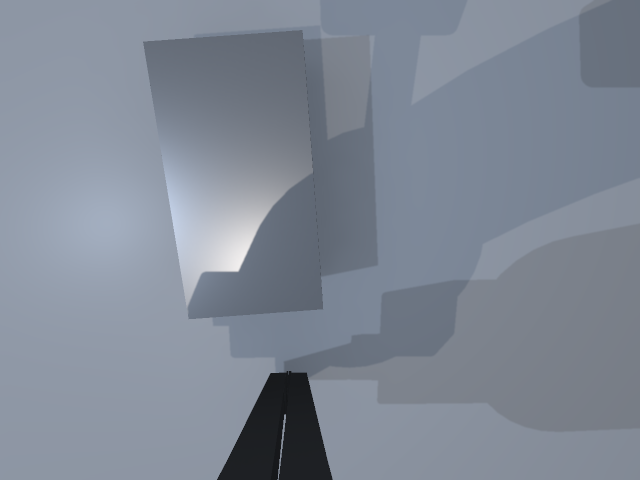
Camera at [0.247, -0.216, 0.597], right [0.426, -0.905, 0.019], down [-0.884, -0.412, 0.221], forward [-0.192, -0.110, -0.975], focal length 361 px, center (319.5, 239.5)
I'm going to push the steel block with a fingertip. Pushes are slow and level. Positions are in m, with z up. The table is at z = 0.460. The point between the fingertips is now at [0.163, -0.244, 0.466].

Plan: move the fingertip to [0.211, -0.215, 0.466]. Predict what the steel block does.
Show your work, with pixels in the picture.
The push goes from [289, 380] to [269, 248].
In the picture, it goes mostly up.
The center of mass is at [250, 183]. Projected to the push's height, it's at [254, 181].
The push's line passes through the center of mass.
Pushing up, through the center of mass, slides it with almost no turn.
Answer: It slides along with almost no turn.

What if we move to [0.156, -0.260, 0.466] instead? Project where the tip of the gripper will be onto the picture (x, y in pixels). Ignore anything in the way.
[316, 407]
